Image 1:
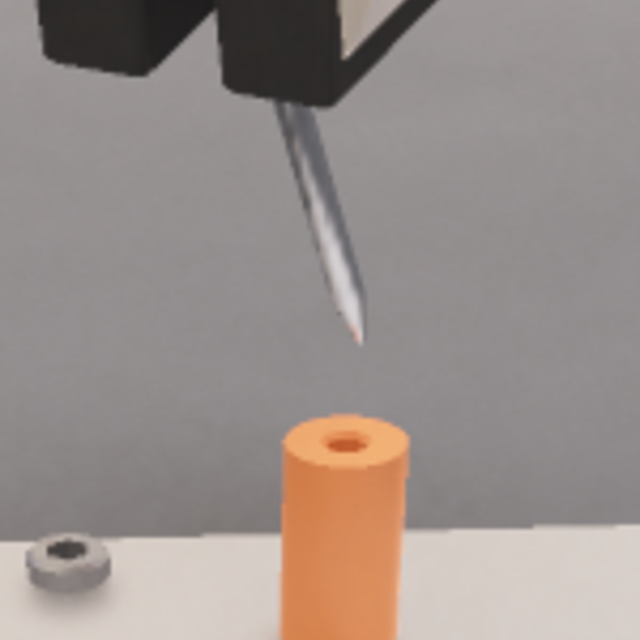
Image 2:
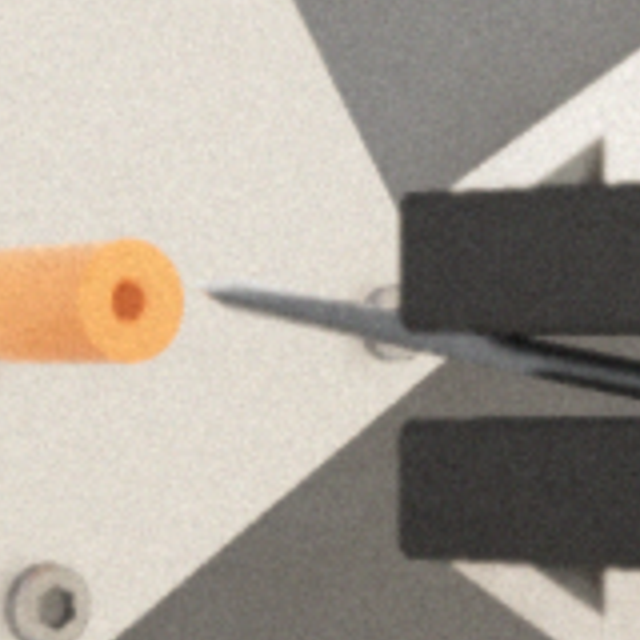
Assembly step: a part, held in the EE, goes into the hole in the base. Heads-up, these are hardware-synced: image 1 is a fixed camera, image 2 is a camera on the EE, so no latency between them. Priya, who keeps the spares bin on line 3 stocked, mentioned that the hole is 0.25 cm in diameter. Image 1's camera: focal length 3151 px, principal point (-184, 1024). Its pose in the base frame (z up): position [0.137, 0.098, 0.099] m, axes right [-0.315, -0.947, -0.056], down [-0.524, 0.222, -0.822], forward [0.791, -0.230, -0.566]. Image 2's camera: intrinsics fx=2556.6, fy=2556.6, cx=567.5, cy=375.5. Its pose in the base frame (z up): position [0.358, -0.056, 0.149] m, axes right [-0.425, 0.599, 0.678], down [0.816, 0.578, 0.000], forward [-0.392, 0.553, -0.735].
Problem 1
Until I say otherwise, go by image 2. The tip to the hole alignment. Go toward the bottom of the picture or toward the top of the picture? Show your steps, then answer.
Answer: Tip at (194, 285), hole at (132, 300)
Gap along the axis ≈ 6.8 mm
Pushed straight in, it lands at (131, 288)
Its miss has a component of 12.2 px toward the top of the picture
Scale that way ≈ 16.21 px/mm
Offset = 12.2 / 16.21 = 0.8 mm
So: Down
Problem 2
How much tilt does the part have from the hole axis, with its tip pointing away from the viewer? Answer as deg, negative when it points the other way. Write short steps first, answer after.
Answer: Tip at (194, 285)
30 mm back along its center line: (619, 376)
If it were straight, that would be at (530, 270)
The difference has a component of 104.9 px away from the viewer
At about 13.98 px/mm, that's 104.9 / 13.98 = 7.5 mm
Its rear end leans asin(7.5 / 30) = 14° that way, so its tip points toward the viewer
So: -14
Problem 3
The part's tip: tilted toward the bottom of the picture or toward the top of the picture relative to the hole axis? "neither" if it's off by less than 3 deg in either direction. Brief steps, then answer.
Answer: Tip at (194, 285)
30 mm back along its center line: (619, 376)
If it were straight, that would be at (530, 270)
The difference has a component of 111.2 px toward the bottom of the picture
At about 19.08 px/mm, that's 111.2 / 19.08 = 5.8 mm
Its rear end leans asin(5.8 / 30) = 11° that way, so its tip points toward the top of the picture
So: Up
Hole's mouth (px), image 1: (346, 441)
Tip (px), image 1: (361, 341)
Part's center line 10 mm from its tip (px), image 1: (320, 201)
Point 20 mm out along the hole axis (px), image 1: (359, 130)
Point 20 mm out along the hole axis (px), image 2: (329, 293)
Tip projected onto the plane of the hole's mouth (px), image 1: (357, 443)
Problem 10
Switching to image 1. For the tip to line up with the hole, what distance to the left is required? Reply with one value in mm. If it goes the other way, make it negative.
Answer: 0.7
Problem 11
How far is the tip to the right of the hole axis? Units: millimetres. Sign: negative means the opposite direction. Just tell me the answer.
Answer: 0.7
